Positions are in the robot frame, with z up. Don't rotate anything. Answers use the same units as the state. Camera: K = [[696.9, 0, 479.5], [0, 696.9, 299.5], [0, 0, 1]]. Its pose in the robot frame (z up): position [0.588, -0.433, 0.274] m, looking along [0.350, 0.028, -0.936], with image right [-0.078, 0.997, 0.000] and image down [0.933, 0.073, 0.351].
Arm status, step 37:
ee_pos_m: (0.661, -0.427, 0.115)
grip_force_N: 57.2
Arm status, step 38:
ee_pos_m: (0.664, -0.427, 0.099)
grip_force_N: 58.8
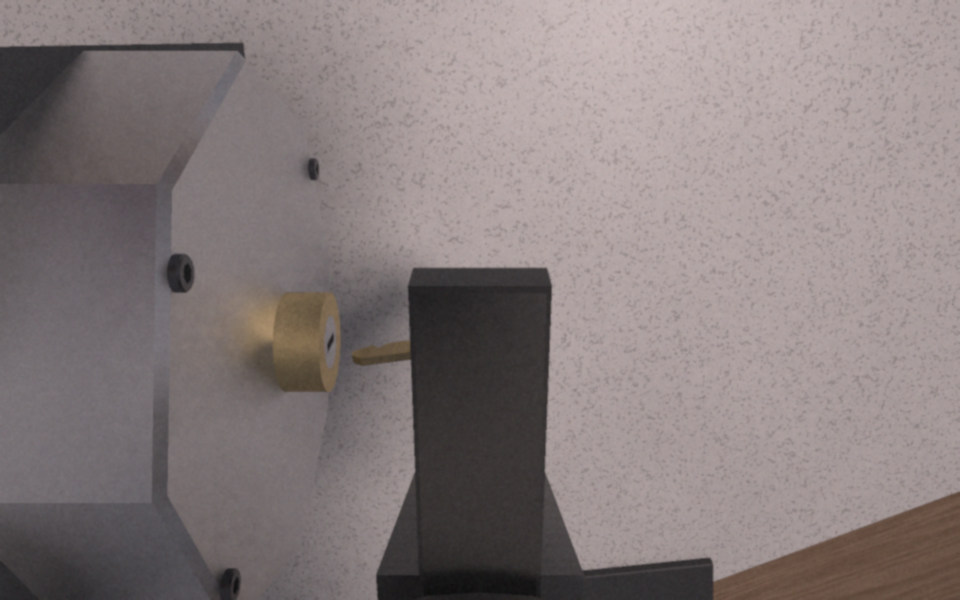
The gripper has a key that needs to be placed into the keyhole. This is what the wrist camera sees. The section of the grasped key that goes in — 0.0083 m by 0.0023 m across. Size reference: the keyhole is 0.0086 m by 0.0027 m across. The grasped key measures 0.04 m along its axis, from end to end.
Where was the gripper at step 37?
(0.661, -0.427, 0.115)
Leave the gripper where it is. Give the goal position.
(0.664, -0.427, 0.099)
